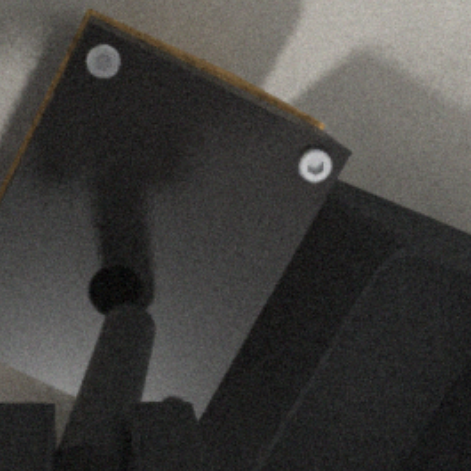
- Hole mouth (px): (116, 291)
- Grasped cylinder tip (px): (129, 328)
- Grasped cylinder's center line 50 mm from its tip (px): (91, 463)
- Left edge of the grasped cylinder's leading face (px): (103, 329)
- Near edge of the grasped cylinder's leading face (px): (127, 303)
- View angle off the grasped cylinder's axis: 23°
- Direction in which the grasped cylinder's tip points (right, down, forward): [0.18, -0.20, 0.96]
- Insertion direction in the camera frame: [0.03, -0.21, 0.98]
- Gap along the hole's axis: 0.0069 m
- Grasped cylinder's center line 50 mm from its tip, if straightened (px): (143, 469)
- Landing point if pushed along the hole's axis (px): (128, 314)
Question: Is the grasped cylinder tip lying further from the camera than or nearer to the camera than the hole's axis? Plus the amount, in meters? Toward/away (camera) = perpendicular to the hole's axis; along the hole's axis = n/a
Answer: Further, 0.0053 m
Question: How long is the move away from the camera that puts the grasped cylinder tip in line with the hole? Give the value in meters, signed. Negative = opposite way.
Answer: -0.0053
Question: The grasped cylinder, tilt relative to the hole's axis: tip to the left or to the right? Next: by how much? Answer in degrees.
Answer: Right, 8°
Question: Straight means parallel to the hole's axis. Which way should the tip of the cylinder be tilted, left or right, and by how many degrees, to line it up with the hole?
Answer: Left, 8 degrees
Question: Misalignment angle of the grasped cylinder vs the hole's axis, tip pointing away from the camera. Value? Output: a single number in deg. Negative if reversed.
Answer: 1
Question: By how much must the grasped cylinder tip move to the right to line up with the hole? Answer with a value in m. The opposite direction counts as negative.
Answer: -0.0020
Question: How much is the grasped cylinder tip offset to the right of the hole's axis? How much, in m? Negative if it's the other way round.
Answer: 0.0020
